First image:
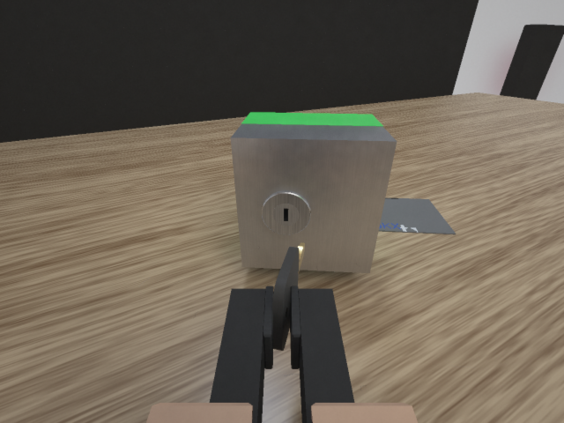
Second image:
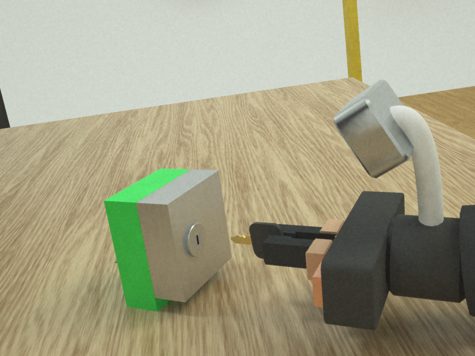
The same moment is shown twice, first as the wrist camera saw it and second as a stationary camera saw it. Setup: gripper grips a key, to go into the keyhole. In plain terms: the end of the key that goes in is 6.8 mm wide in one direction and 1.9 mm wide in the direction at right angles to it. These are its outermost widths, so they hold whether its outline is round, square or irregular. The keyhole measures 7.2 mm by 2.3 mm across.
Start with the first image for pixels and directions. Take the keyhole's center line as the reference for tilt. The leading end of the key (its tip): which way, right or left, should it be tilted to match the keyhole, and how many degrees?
Left, 9°
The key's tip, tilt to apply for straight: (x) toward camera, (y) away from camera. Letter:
x
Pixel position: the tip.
(302, 244)
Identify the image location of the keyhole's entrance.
(285, 214)
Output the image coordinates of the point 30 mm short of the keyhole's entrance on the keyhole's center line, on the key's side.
(281, 253)
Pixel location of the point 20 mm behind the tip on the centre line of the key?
(293, 274)
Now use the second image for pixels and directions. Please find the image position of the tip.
(231, 238)
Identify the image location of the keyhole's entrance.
(197, 239)
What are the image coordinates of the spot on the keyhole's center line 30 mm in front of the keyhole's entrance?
(234, 243)
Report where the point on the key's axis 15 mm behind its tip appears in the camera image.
(248, 239)
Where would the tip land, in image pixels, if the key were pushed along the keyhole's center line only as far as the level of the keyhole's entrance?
(203, 235)
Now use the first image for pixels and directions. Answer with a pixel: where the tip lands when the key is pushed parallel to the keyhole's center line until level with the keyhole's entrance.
(303, 216)
